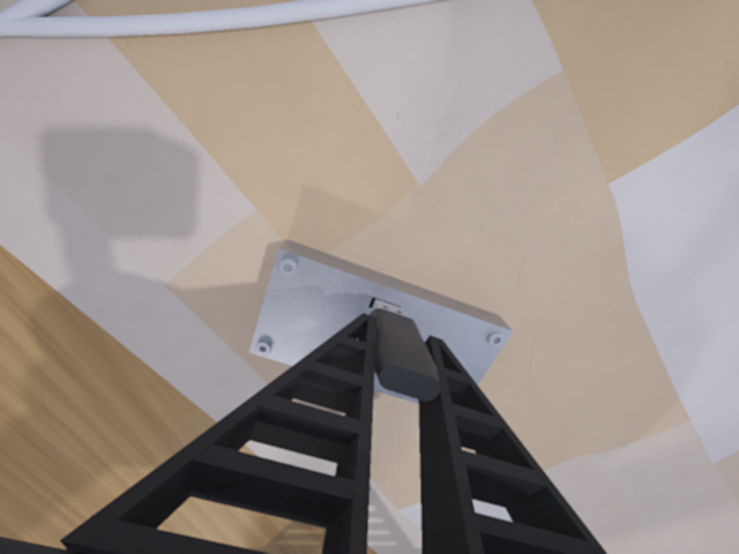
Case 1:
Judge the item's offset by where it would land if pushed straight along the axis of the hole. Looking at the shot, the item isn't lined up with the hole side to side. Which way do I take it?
Left
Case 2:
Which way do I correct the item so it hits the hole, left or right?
left
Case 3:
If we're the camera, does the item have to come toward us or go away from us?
away from us
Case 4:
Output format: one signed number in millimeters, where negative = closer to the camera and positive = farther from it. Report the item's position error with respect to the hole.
-3.2
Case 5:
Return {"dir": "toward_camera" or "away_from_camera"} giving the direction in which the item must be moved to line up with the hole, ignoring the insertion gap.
{"dir": "away_from_camera"}
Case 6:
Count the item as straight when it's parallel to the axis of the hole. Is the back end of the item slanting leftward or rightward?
It slants rightward.
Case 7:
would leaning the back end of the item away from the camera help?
yes
